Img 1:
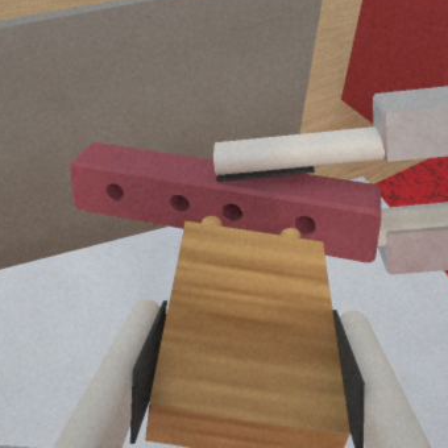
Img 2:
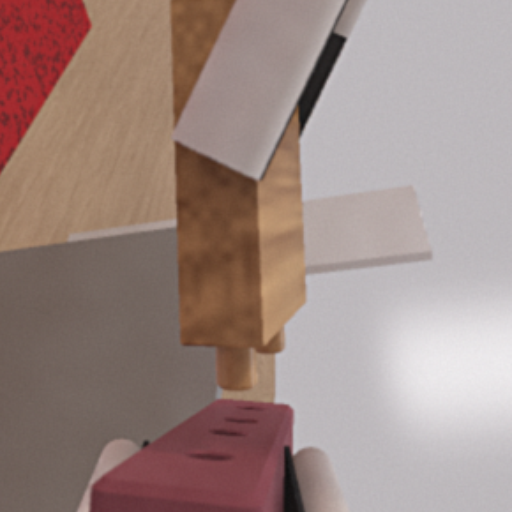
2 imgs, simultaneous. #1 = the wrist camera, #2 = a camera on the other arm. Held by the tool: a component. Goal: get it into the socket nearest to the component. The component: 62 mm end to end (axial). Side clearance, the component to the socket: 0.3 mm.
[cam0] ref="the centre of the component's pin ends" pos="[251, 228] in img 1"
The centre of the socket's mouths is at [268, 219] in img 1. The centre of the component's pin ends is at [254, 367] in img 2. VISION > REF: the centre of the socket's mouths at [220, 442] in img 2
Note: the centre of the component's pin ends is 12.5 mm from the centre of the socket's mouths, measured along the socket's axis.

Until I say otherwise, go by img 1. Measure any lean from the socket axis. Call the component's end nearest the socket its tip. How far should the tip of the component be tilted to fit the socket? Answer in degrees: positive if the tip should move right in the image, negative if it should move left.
+12°
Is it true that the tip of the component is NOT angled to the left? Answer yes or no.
no
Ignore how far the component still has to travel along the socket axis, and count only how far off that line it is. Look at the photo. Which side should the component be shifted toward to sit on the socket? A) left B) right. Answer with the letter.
B
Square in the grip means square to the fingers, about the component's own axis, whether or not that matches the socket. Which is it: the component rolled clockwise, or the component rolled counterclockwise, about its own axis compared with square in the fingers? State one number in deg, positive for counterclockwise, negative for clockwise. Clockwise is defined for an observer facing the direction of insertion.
-8
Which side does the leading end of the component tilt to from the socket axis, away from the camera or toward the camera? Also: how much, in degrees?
Toward, 1°
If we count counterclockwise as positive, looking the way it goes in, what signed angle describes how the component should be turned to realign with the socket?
8°
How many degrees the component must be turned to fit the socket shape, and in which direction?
8° counterclockwise
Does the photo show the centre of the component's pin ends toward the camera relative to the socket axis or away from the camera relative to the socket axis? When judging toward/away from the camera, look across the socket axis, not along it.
Toward
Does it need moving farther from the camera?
Yes.
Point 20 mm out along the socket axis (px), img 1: [256, 259]
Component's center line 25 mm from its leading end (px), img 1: [249, 292]
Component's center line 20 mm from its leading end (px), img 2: [249, 253]
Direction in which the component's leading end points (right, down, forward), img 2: [0.03, 1.00, -0.08]
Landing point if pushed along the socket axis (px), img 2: [251, 442]
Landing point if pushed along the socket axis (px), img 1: [259, 205]
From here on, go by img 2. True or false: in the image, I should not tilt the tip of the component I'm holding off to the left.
False
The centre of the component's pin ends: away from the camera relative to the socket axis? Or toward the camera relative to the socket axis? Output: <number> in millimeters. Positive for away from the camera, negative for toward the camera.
2.8
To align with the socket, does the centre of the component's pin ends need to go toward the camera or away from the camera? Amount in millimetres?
Toward, 2.8 mm
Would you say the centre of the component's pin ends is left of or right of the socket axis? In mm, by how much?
Right, 5.2 mm
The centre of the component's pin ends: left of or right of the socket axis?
Right
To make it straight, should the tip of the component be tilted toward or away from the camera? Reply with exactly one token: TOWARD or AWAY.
TOWARD
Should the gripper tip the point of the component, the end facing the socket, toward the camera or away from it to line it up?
Toward the camera
